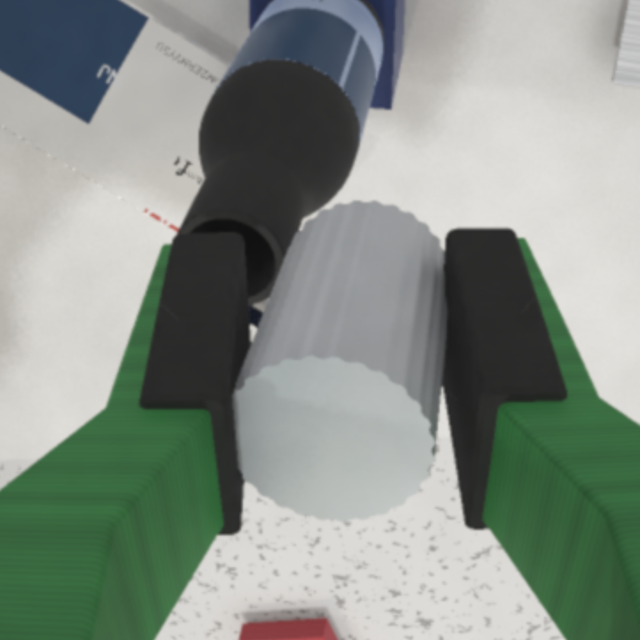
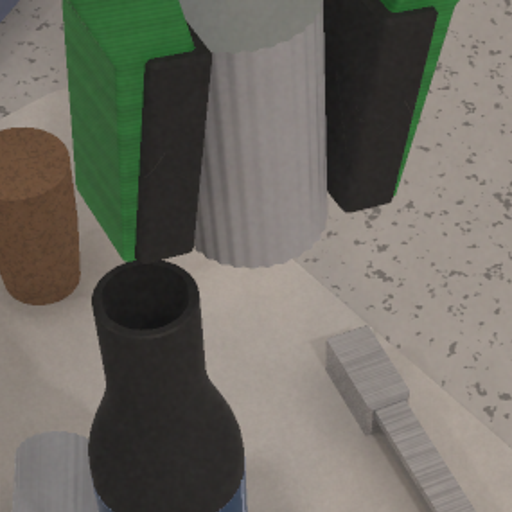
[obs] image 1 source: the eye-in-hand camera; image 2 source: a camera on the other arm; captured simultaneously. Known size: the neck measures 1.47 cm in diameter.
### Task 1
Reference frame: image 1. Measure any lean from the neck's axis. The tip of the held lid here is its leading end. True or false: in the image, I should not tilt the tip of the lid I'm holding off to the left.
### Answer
False

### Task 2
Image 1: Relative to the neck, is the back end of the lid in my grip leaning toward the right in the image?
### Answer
No

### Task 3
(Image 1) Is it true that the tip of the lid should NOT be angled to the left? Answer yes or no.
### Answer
no

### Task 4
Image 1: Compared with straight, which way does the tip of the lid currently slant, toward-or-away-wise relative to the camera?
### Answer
Away from the camera

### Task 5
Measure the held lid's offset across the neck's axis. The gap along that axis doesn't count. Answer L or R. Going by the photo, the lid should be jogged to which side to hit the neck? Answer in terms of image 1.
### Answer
L

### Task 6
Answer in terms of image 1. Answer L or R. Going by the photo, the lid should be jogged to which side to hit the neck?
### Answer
L

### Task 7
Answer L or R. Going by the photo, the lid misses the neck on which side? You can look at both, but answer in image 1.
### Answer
R

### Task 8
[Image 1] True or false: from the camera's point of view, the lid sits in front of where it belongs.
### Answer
True

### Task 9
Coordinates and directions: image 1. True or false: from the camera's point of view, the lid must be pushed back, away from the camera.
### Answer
True

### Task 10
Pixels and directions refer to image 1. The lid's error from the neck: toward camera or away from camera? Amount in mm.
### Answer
Toward camera, 6.7 mm.
